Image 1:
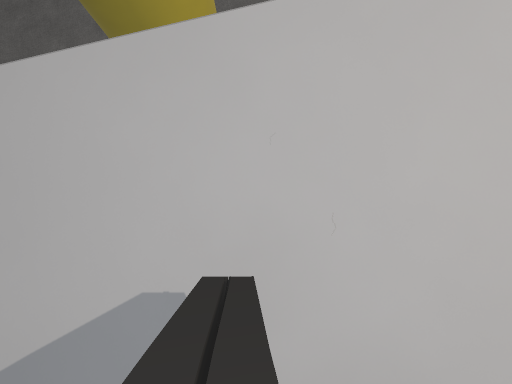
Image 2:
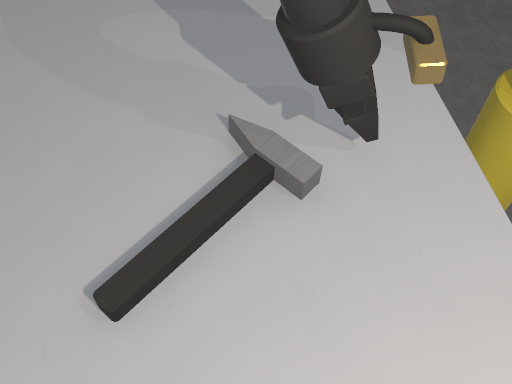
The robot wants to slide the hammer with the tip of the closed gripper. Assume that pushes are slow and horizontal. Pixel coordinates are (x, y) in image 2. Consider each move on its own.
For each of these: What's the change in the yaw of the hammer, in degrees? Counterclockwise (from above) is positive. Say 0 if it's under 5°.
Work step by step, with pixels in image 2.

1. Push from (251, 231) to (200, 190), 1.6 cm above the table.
Center of mass: (268, 165)
Looking along the push, its line passes 6.9 cm left of the center of mass.
Pushing on the left turns it clockwise.
Answer: -30

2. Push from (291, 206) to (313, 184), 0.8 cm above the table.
Center of mass: (268, 165)
Looking along the push, its line passes 4.5 cm right of the center of mass.
Pushing on the right turns it counterclockwise.
Answer: 22

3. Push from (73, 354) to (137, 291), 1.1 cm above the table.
Center of mass: (268, 165)
Looking along the push, its line passes 0.3 cm left of the center of mass.
That leaves almost no lever to turn it.
Answer: 0

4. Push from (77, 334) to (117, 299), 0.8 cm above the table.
Center of mass: (268, 165)
Looking along the push, its line passes 0.1 cm left of the center of mass.
That leaves almost no lever to turn it.
Answer: 0

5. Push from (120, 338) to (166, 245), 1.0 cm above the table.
Center of mass: (268, 165)
Looking along the push, its line passes 5.9 cm left of the center of mass.
Pushing on the left turns it clockwise.
Answer: -14

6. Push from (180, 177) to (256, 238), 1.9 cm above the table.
Center of mass: (268, 165)
Looking along the push, its line passes 7.2 cm right of the center of mass.
Pushing on the right turns it counterclockwise.
Answer: 40
